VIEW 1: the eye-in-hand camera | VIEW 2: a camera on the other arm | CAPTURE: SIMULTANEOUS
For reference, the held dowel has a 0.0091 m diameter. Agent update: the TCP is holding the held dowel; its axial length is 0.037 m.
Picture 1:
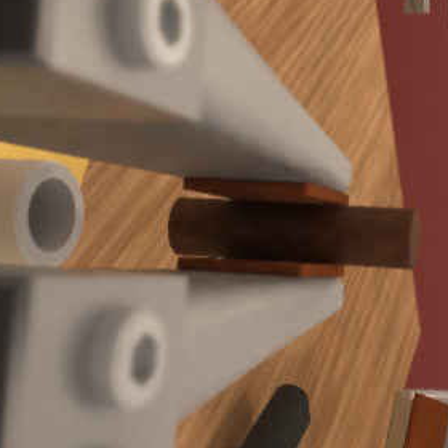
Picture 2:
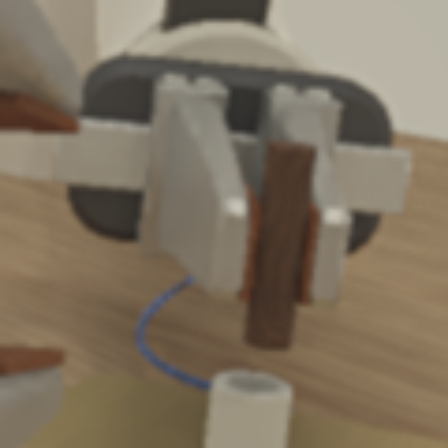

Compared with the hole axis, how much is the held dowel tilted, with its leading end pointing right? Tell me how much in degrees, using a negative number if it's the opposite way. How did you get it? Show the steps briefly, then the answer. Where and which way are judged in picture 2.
Leading end at [267, 343]
30 mm back along its center line: [287, 183]
If it were straight, that would be at [286, 182]
The difference has a component of 1.3 px right
At about 5.62 px/mm, that's 1.3 / 5.62 = 0.2 mm
Its tail end leans asin(0.2 / 30) = 0° that way
Answer: 0
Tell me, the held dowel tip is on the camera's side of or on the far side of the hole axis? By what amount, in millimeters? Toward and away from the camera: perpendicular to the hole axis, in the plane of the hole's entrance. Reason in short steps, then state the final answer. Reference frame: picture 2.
Picture 2: leading end at [267, 343], hole at [252, 383]
Picture 1: leading end at [181, 226], hole at [52, 215]
Let g be the gap along the axis, d the offset away from picture 2's camera, and s the offset to the right in picture 2
s ≈ 1.9 mm
In picture 2 it looks 7.7 mm out along the axis: 0.95 g + 0.3 d = 7.7
In picture 1 it looks 18.5 mm out along the axis: 0.81 g - 0.57 d + 0.1 s = 18.5
Solving: g = 12.6 mm, d = -14.2 mm
Answer: 14.2 mm to the camera's side
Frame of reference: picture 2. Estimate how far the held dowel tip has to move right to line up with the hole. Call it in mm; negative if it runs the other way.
-1.9
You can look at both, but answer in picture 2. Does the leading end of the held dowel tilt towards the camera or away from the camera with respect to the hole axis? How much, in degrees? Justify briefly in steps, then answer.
If it were straight, the held dowel would be seen about 75° from end-on
It's seen about 71° from end-on
Its tail end leans 75 - 71 = 4° towards the camera, so its leading end points away from the camera
Answer: 4° away
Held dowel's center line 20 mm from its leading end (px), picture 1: [304, 232]
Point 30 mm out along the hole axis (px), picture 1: [247, 225]
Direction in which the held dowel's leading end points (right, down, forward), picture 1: [-0.98, -0.05, 0.17]
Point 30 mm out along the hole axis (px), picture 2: [269, 234]
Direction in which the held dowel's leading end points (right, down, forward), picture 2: [-0.10, 0.97, 0.22]
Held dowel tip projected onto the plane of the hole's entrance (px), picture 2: [259, 408]
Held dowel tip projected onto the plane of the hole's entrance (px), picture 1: [109, 222]
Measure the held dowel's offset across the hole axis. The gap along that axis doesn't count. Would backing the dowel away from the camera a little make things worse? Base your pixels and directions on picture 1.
Yes
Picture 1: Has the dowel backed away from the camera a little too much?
Yes
